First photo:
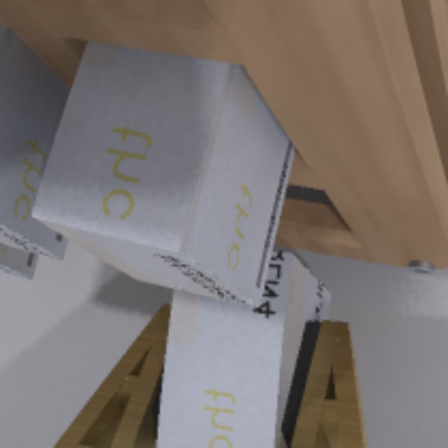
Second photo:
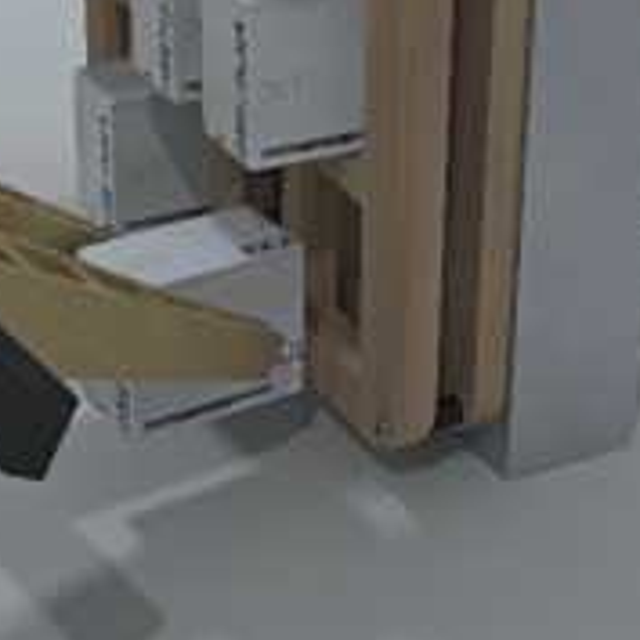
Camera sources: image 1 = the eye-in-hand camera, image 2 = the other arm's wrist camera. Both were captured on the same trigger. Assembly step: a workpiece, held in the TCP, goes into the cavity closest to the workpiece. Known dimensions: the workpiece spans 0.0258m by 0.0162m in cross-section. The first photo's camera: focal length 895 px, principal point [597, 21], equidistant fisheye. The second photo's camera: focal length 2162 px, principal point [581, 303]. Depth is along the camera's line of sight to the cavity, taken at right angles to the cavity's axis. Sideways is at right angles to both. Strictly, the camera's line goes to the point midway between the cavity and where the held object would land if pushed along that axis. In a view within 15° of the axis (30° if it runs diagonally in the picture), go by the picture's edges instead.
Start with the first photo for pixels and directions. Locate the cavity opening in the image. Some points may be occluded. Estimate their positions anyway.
[278, 210]

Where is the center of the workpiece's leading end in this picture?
[260, 269]

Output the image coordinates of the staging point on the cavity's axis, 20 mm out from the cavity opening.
[250, 344]

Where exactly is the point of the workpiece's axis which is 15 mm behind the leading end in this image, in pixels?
[250, 368]

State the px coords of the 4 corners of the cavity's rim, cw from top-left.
[196, 171], [313, 192], [350, 243], [251, 225]

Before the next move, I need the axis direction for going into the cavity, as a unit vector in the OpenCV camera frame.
[0.10, -0.87, 0.48]

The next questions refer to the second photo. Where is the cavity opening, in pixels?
[329, 265]

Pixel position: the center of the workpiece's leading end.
[276, 297]

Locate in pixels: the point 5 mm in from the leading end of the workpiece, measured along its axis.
[248, 305]

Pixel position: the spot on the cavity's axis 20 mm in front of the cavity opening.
[212, 292]

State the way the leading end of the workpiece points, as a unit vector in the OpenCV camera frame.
[0.77, -0.25, 0.58]

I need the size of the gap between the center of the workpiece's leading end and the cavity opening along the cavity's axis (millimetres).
8.1

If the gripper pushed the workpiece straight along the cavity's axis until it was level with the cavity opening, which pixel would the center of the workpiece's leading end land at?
[322, 286]

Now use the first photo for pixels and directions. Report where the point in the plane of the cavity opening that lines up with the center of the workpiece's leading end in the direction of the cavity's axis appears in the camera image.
[272, 217]

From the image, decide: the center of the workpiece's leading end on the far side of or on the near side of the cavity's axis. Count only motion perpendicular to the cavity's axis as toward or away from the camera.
far side

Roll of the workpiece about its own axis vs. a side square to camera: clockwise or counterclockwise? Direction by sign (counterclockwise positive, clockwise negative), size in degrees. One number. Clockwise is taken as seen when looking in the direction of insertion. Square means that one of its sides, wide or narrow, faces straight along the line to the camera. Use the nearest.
+18

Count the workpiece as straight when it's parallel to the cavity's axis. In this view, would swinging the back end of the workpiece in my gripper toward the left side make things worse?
No

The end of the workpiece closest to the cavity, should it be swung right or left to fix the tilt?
It should be swung right.

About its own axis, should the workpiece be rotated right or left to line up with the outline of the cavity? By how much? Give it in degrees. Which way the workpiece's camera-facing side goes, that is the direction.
0°

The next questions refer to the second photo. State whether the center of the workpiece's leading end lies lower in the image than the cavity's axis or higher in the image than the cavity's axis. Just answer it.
lower

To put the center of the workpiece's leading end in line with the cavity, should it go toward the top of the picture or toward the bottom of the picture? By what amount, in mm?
3.0 mm up
